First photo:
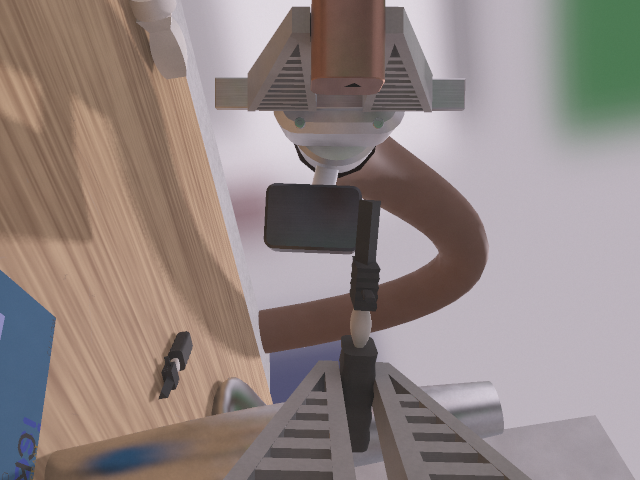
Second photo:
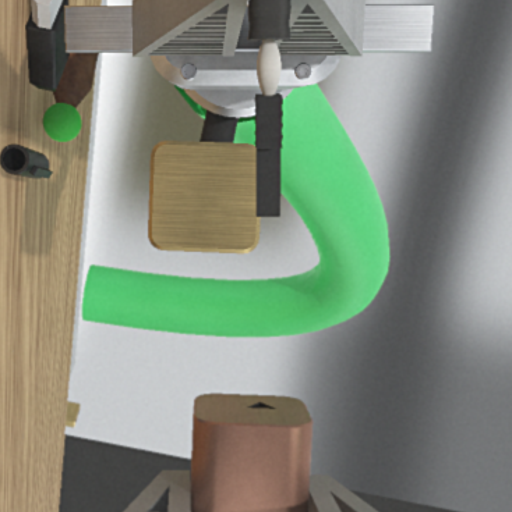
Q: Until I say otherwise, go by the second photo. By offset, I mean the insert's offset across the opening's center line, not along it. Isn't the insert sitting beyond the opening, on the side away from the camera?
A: Yes
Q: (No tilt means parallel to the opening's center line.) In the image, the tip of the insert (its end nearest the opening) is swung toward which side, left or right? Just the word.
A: right
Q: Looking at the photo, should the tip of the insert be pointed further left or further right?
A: It should be pointed further left.
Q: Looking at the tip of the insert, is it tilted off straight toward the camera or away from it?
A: Away
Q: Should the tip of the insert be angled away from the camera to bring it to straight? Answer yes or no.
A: no
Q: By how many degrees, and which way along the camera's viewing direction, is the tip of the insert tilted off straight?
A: 10° away from the camera
